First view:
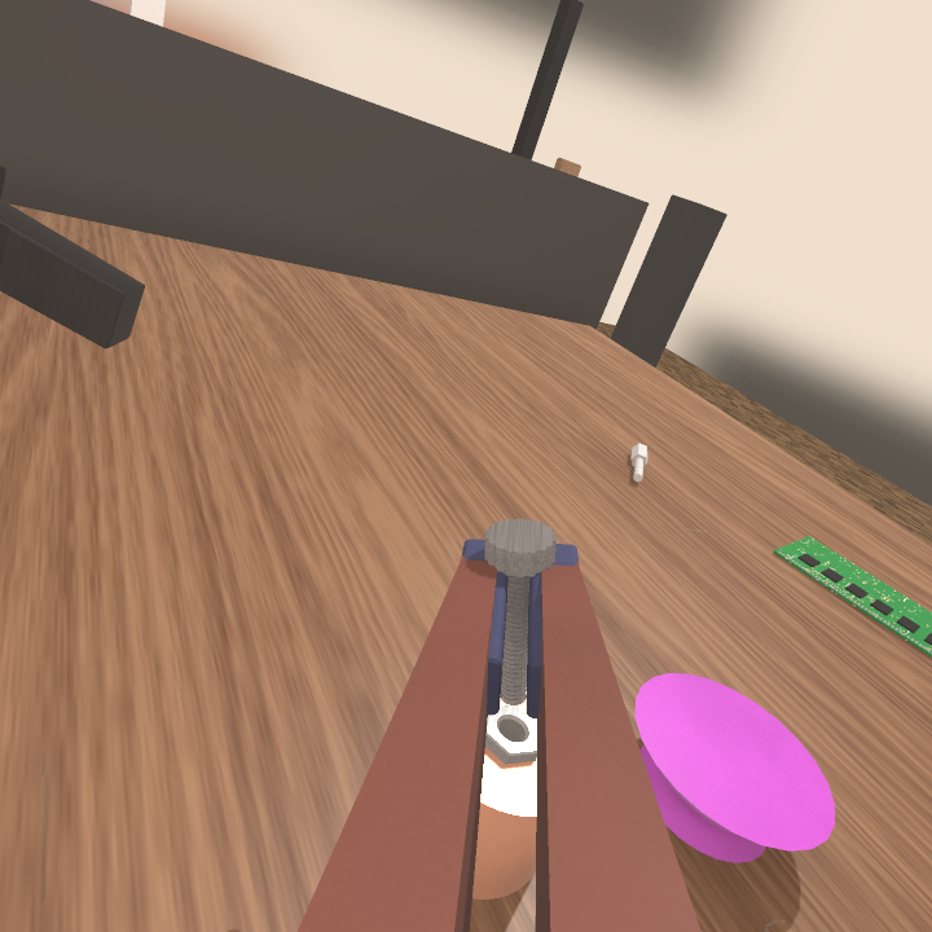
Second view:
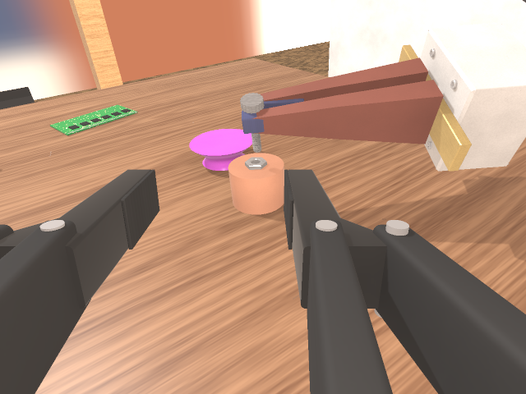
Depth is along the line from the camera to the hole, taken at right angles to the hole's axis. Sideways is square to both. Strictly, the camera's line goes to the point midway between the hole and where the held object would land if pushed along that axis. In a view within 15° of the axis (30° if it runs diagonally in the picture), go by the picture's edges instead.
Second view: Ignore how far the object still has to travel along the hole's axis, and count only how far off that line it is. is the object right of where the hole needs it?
yes
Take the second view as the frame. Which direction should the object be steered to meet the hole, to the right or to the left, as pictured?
It should be steered to the left.
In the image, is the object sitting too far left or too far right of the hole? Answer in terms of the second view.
Right
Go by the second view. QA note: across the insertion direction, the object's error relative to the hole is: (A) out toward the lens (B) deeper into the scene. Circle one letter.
A
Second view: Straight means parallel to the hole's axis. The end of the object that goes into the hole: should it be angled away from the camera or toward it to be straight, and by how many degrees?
Toward the camera, 18°
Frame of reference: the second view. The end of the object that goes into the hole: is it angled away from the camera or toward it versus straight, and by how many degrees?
Away from the camera, 18°
